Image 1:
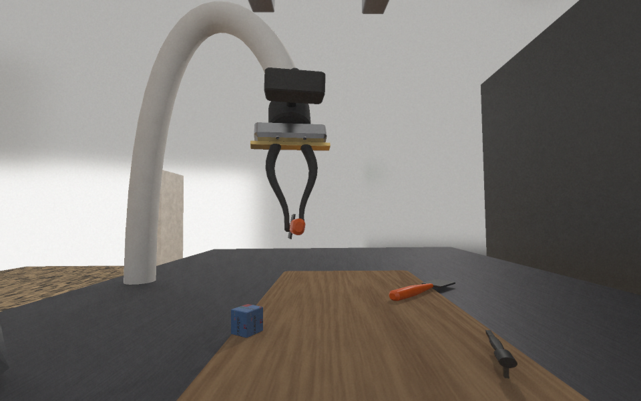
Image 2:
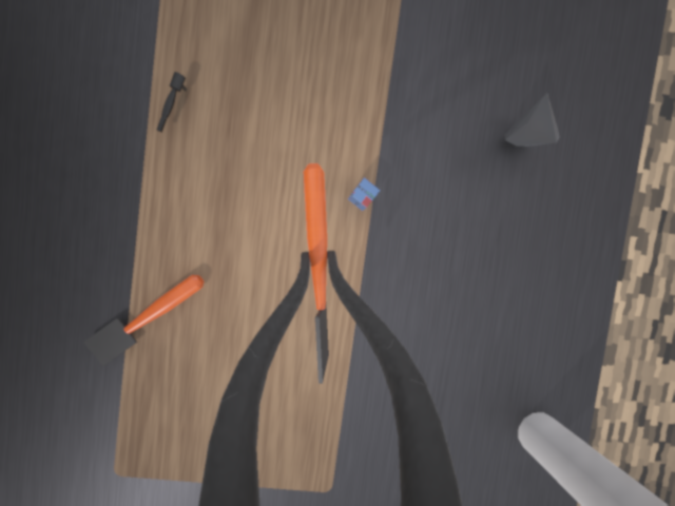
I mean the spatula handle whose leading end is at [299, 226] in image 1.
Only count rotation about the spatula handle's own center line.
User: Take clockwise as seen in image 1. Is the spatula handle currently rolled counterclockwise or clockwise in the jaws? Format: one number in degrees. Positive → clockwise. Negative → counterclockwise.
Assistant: +10
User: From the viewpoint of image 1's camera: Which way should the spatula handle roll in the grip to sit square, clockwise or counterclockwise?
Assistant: Counterclockwise
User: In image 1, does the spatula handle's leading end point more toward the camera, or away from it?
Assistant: Toward
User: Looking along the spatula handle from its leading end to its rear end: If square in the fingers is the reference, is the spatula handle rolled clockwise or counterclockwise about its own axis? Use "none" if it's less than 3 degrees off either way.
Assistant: Clockwise
